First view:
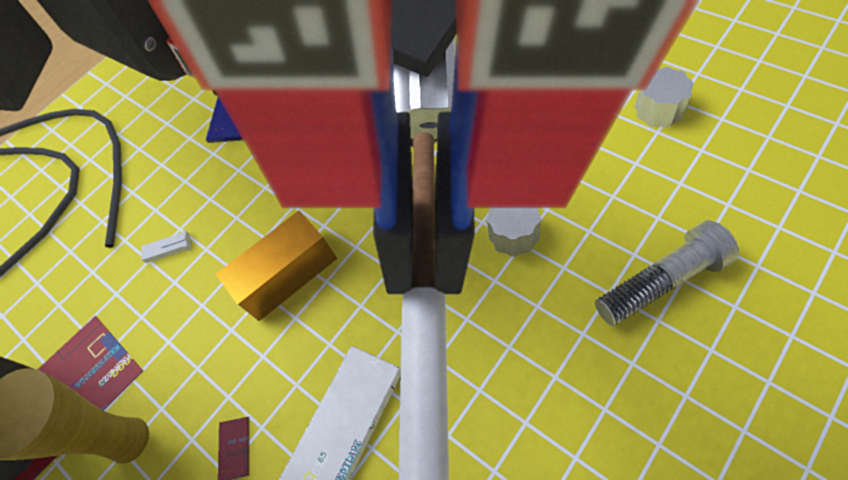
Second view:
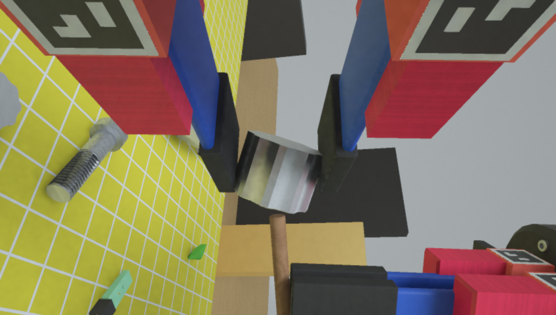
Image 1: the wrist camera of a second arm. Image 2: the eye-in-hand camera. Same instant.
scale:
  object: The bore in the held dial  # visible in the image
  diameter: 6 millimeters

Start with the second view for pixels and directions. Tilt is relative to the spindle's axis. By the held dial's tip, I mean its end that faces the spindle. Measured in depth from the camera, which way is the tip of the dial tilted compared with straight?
Away from the camera
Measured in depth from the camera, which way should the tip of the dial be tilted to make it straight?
Toward the camera
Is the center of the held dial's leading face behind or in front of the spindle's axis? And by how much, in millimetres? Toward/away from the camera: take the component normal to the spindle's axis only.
Behind, 1.7 mm
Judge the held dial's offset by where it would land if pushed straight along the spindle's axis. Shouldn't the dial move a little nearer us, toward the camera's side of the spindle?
Yes
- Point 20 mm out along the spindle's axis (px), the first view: (423, 84)
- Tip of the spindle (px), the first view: (423, 137)
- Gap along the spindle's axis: 6.6 mm
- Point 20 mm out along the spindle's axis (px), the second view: (273, 160)
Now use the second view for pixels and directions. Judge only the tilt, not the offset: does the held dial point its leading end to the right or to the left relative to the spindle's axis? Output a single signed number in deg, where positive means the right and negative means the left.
-22
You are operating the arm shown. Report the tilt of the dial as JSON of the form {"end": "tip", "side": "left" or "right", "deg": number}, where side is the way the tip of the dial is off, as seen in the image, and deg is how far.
{"end": "tip", "side": "left", "deg": 22}
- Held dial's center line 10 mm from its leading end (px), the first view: (428, 92)
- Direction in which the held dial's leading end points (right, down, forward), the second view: [-0.31, 0.94, 0.14]
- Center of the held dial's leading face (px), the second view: (269, 197)
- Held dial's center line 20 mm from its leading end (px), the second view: (286, 145)
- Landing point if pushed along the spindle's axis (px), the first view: (429, 143)
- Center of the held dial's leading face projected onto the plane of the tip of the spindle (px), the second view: (270, 214)
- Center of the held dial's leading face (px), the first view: (429, 125)
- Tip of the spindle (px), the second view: (277, 215)
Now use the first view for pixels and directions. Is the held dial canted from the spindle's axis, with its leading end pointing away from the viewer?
Yes
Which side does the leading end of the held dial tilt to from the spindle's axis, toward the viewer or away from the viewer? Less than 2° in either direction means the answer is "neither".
Away
